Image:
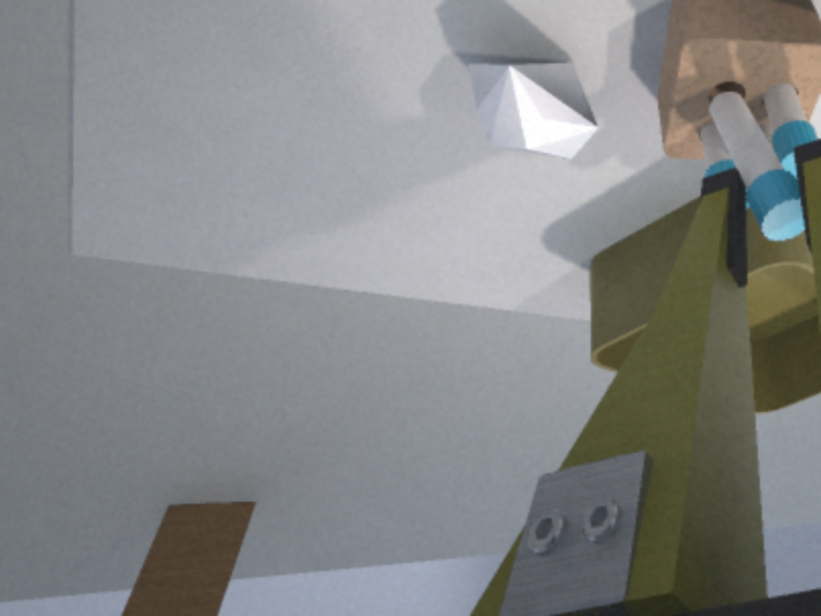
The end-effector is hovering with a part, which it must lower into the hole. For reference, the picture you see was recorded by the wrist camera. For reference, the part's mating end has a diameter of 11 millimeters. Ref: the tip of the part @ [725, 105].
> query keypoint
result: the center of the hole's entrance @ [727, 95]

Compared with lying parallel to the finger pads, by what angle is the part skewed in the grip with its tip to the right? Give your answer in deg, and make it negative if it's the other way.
-15
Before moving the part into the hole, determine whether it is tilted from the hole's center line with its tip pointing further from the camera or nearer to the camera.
further
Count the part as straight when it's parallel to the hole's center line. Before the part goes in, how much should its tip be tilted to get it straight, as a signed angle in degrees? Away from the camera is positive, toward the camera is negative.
-8°
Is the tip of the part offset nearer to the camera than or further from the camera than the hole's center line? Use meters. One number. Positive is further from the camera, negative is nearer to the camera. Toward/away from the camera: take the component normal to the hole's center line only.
-0.0013
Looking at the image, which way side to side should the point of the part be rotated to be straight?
Right
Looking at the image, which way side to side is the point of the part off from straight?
Left
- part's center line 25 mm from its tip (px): [752, 154]
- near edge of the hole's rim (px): [724, 82]
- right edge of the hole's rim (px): [745, 91]
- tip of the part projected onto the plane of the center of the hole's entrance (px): [723, 93]
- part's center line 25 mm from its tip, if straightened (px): [740, 167]
